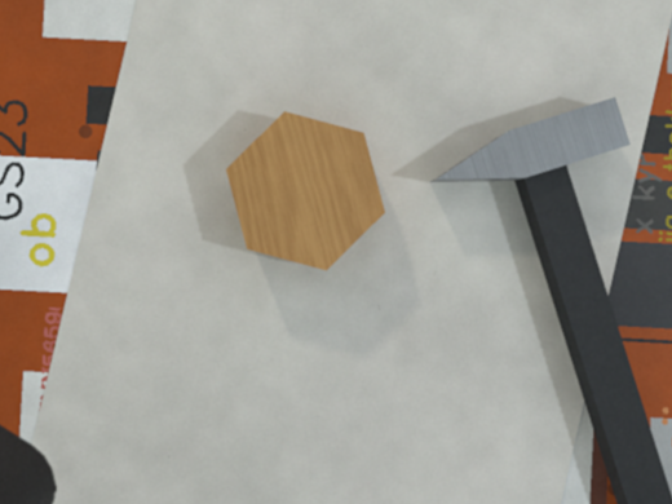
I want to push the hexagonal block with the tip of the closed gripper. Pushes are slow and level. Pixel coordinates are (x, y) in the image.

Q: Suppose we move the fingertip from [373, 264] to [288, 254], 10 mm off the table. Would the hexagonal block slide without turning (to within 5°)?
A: No
